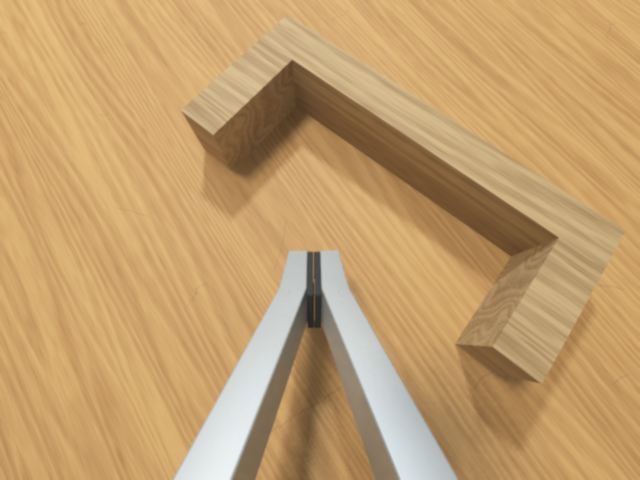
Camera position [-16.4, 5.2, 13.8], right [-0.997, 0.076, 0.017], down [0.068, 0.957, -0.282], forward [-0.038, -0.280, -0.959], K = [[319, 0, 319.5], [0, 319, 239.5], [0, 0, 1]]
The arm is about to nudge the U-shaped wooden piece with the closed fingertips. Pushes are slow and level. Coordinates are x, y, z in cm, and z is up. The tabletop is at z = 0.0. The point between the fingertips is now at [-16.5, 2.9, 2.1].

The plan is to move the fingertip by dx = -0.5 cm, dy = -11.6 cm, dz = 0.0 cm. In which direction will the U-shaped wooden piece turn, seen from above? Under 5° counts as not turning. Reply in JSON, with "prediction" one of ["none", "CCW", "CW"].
{"prediction": "CW"}
